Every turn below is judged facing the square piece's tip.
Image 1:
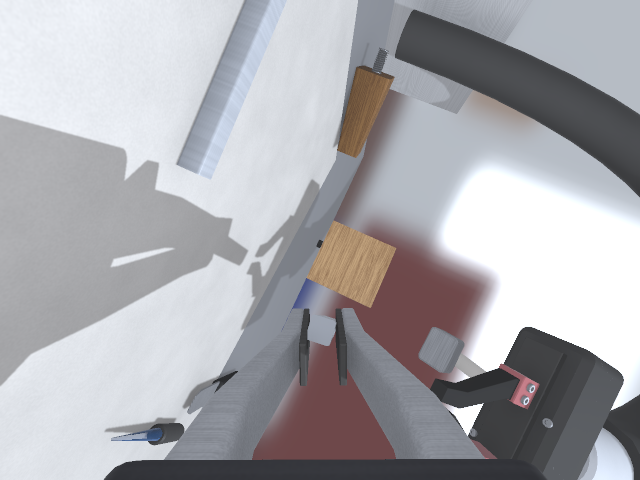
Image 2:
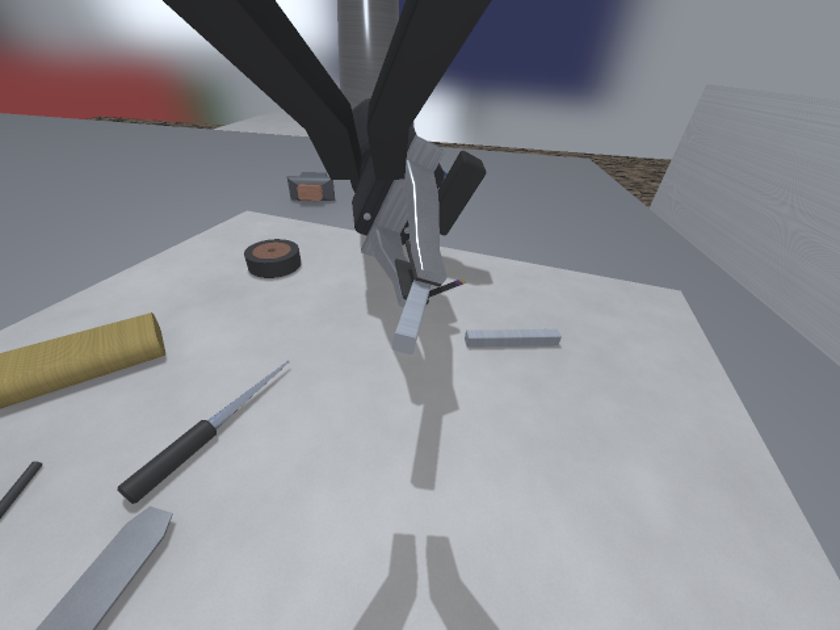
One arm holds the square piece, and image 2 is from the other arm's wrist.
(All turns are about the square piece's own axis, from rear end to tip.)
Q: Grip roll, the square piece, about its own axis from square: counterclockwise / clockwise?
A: counterclockwise
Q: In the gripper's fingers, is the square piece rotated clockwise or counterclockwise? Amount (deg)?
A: counterclockwise, 18°
